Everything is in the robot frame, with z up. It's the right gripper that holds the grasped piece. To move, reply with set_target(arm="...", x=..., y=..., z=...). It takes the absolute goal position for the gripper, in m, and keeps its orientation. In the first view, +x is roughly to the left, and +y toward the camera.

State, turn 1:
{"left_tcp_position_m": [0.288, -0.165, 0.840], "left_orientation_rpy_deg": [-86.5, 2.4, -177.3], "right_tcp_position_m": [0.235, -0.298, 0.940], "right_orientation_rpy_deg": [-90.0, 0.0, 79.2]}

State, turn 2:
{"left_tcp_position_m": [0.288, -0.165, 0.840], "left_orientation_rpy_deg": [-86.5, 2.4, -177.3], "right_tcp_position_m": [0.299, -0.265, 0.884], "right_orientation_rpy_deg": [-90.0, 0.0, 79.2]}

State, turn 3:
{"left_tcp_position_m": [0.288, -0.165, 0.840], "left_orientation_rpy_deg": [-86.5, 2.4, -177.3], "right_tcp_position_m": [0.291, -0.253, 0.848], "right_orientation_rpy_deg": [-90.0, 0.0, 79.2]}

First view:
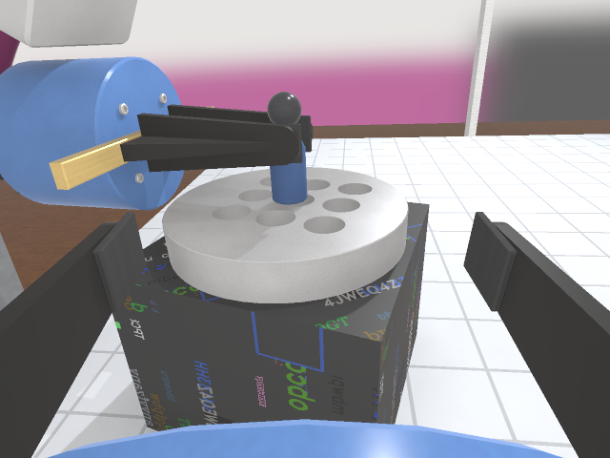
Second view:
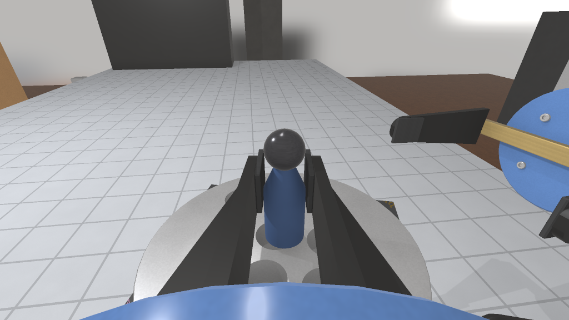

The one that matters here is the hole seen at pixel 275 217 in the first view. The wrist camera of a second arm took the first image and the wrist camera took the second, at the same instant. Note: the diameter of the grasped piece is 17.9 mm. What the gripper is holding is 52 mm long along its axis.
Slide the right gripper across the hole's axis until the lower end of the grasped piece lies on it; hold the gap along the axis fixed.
set_target(arm="right", x=0.296, y=-0.234, z=0.848)
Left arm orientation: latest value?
[-86.5, 2.4, -177.3]
